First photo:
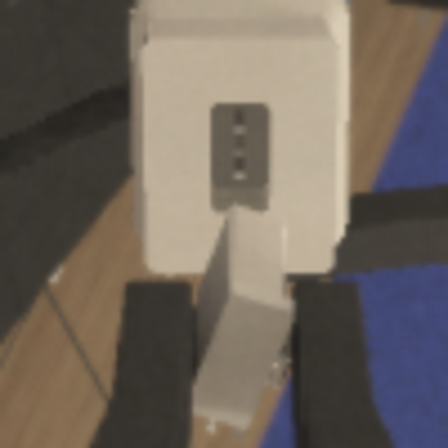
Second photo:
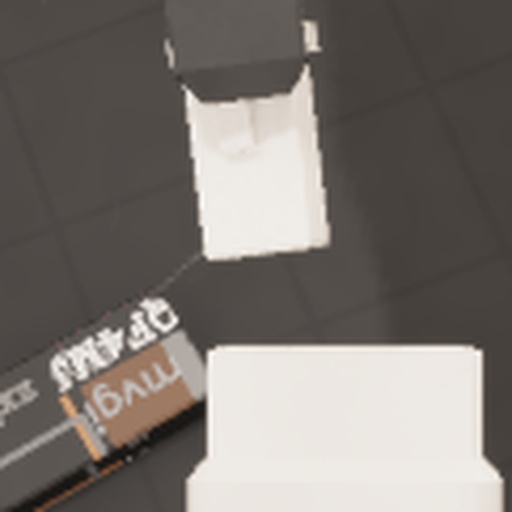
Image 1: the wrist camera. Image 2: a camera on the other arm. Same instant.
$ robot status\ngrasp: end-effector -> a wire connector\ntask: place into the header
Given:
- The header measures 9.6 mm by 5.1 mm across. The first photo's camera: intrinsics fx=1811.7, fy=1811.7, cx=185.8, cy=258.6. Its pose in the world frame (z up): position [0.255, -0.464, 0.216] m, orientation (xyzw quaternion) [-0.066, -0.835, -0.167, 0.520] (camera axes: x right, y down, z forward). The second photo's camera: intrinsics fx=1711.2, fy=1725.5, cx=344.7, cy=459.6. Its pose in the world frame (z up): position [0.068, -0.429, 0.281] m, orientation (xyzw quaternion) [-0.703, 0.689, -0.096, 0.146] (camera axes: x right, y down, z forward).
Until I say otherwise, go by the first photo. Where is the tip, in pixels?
(239, 257)

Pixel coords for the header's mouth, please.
(239, 158)

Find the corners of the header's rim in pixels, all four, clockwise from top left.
(209, 103), (270, 103), (269, 212), (210, 212)

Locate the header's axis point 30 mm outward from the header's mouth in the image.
(239, 287)

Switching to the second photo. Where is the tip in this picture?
(267, 252)

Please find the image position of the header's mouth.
(345, 349)

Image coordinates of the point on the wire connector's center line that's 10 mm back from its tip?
(252, 123)

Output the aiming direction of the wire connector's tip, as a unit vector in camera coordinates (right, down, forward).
[0.12, 0.99, 0.09]

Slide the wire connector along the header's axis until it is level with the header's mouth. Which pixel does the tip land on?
(268, 349)

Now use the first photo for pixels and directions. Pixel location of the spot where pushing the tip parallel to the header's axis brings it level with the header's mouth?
(239, 226)

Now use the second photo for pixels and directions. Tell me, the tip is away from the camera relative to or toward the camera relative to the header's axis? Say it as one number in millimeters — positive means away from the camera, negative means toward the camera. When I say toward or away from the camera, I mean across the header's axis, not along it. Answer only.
0.2

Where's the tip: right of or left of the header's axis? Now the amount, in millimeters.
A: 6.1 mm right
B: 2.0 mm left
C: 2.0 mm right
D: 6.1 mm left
D

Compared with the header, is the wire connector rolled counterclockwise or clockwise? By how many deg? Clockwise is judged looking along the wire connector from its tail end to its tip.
Clockwise, 20°

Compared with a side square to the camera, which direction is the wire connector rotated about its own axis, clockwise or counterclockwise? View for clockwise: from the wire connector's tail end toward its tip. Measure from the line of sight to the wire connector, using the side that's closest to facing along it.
Clockwise

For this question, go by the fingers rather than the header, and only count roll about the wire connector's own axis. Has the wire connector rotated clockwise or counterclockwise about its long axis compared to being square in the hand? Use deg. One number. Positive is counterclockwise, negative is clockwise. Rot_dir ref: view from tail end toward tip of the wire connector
-20

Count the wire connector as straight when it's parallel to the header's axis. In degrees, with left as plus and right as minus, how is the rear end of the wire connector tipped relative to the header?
+7°

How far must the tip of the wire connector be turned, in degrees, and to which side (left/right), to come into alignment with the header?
7 degrees, left

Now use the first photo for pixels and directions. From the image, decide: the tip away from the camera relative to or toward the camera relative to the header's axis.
Away

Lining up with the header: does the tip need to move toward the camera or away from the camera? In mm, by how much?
Toward, 6.1 mm
